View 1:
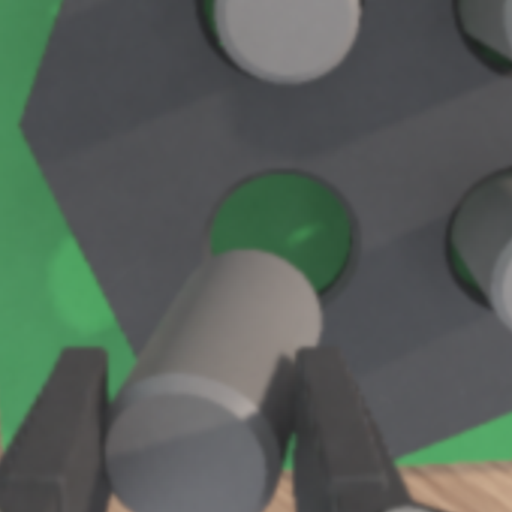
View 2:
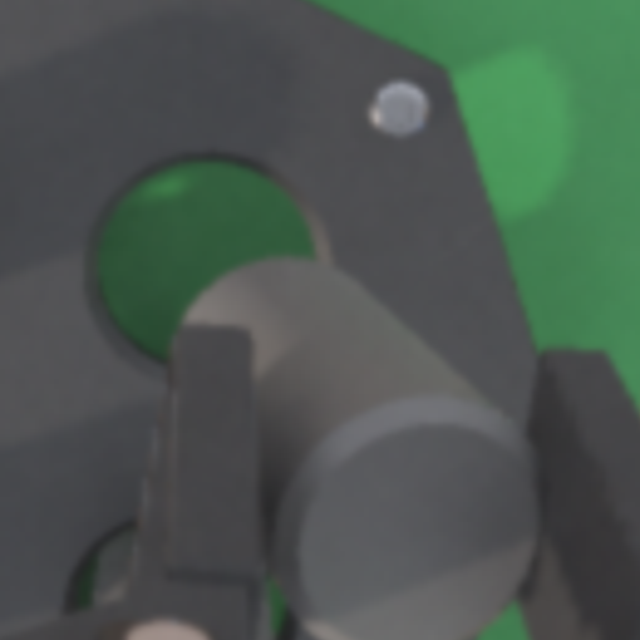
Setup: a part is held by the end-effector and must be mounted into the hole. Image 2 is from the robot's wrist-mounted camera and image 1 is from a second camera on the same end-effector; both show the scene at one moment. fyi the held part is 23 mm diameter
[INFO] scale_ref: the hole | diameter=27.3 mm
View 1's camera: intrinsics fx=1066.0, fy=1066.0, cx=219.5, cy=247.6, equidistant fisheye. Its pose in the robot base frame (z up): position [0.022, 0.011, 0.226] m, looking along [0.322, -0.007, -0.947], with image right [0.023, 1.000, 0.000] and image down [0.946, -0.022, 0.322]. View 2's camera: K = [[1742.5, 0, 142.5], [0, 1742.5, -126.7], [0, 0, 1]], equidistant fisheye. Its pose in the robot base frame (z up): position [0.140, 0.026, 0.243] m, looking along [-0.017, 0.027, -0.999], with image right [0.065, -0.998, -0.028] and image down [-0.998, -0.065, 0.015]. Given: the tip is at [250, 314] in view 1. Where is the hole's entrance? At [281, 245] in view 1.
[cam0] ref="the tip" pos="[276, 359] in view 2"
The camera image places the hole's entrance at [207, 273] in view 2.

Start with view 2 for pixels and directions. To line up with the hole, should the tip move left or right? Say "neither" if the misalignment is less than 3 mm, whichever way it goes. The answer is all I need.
left
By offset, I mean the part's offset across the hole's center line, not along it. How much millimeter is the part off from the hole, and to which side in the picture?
7 mm to the right
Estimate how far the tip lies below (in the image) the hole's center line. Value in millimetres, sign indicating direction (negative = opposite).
1
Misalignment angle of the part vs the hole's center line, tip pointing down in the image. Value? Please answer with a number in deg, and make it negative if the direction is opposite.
-1
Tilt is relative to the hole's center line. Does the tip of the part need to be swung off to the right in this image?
Yes.
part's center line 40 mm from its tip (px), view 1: [198, 433]
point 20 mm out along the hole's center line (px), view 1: [288, 282]
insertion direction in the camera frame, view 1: [0.00, -0.32, 0.95]
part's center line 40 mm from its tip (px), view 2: [390, 501]
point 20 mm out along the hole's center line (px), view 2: [208, 316]
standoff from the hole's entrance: 35 mm
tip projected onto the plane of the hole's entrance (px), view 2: [263, 278]
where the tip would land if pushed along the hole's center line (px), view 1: [245, 245]
